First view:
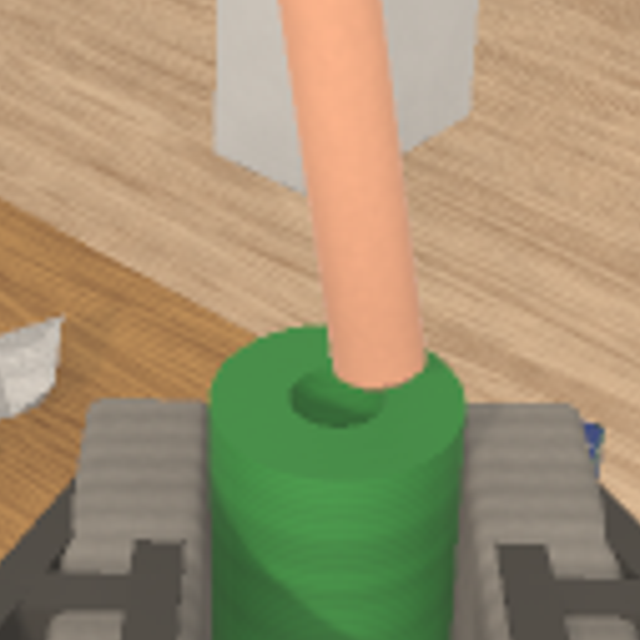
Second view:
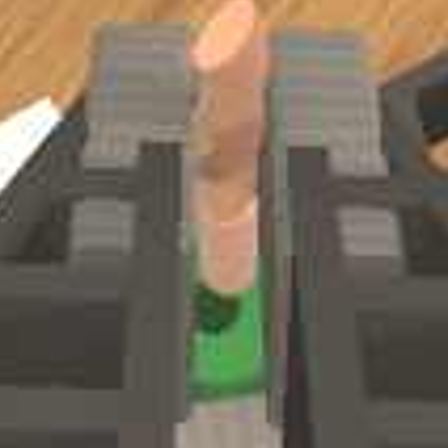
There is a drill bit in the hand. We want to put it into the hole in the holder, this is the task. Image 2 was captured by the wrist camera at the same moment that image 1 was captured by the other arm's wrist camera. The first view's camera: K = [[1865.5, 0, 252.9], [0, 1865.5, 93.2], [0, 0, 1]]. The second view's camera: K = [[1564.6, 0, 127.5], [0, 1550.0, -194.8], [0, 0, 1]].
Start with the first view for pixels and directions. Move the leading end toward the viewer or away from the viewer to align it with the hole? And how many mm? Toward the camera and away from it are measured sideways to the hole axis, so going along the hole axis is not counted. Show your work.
The first view: leading end at [380, 368], hole at [337, 397]
The second view: leading end at [228, 268], hole at [212, 306]
Let g be the gap along the axis, d the offset away from the first view's camera, and s the offset to the right in the first view
s ≈ 2.7 mm
In the first view it looks 1.9 mm out along the axis: 0.8 g + 0.6 d - 0.01 s = 1.9
In the second view it looks 1.5 mm across the axis (right is positive): -0.98 d - 0.18 s = 1.5
Solving: g = 3.9 mm, d = -2.0 mm
=> Away, 2.0 mm
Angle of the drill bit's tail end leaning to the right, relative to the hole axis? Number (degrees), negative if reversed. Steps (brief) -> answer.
Leading end at [380, 368]
20 mm back along its center line: [341, 82]
If it were straight, that would be at [391, 88]
The difference has a component of 50.6 px to the left
At about 17.12 px/mm, that's 50.6 / 17.12 = 3.0 mm
Its tail end leans asin(3.0 / 20) = 9° that way, so its leading end points to the right
=> -9
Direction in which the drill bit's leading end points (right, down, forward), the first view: [0.14, 0.90, 0.40]
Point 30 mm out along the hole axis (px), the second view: [220, 202]
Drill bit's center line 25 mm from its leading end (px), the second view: [227, 217]
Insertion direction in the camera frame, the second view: [0.02, 0.59, 0.80]
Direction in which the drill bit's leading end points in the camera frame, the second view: [0.06, 0.46, 0.88]
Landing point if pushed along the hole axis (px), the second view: [227, 281]
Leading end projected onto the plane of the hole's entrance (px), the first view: [378, 418]
